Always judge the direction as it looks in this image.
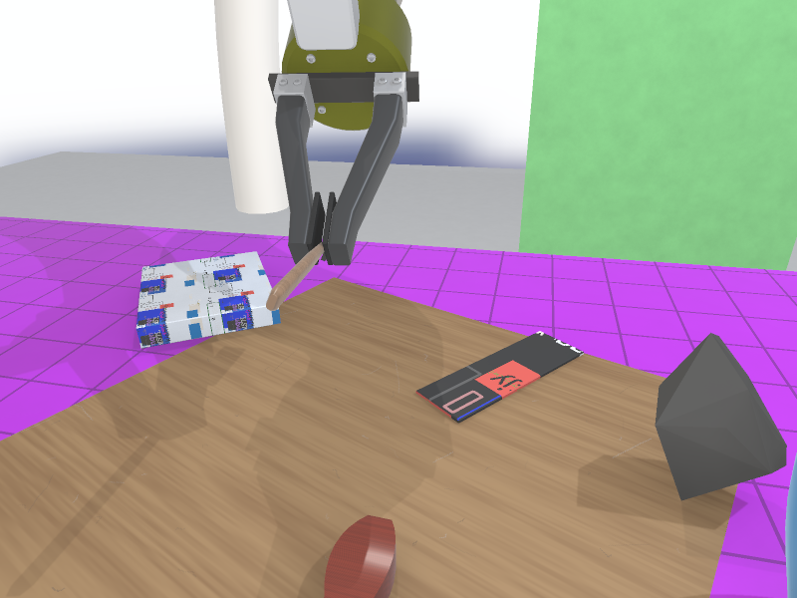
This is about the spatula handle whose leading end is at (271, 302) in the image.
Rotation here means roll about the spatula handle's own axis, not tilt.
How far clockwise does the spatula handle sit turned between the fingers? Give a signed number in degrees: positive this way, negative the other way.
25
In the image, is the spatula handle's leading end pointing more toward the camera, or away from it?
toward
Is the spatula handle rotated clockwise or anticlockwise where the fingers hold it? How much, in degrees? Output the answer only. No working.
clockwise, 25°
